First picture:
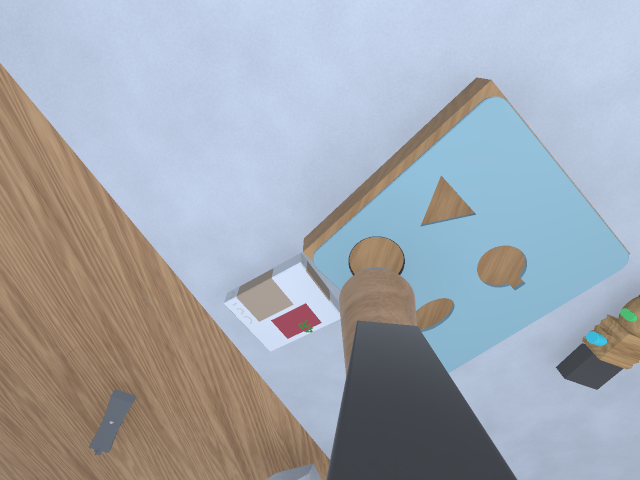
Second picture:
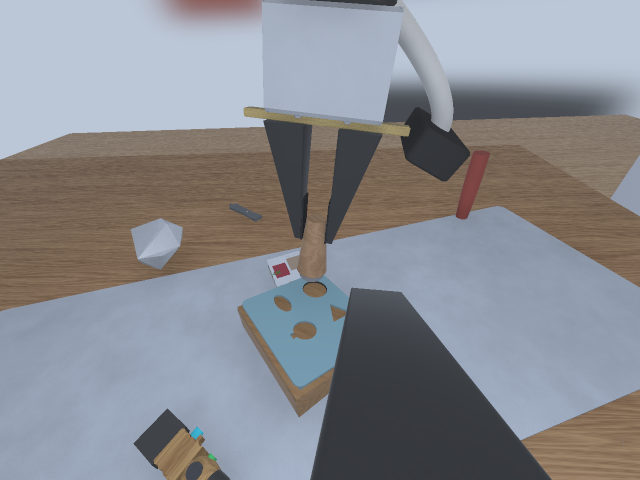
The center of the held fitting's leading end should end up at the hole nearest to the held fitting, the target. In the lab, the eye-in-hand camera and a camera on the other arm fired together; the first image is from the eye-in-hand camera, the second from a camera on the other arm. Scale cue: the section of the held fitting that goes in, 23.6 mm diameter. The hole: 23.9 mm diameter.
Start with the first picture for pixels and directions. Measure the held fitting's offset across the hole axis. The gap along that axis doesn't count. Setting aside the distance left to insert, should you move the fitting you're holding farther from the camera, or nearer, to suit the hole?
Nearer
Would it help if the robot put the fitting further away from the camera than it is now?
No
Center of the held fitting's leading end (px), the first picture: (375, 292)
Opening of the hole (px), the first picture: (376, 262)
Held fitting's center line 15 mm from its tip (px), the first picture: (377, 313)
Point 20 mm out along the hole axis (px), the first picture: (378, 284)
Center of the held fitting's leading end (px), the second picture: (311, 274)
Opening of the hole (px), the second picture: (314, 288)
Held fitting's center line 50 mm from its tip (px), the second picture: (315, 230)
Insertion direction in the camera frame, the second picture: [-0.09, 0.85, 0.52]
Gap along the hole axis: 16.9 mm
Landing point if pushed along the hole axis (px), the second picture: (310, 287)
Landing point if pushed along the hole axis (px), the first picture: (374, 272)
